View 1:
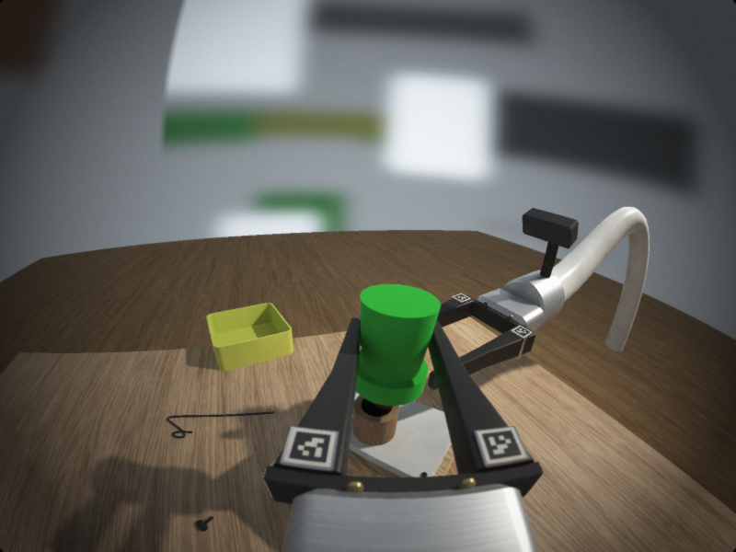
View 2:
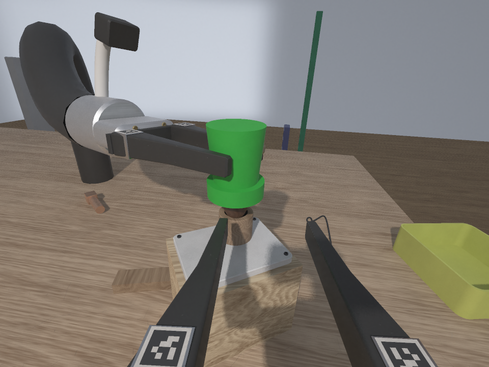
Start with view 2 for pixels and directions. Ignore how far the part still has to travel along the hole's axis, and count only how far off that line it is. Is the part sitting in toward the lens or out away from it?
in
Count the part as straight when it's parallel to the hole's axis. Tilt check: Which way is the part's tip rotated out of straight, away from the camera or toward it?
The tip is rotated 2° away from the camera.
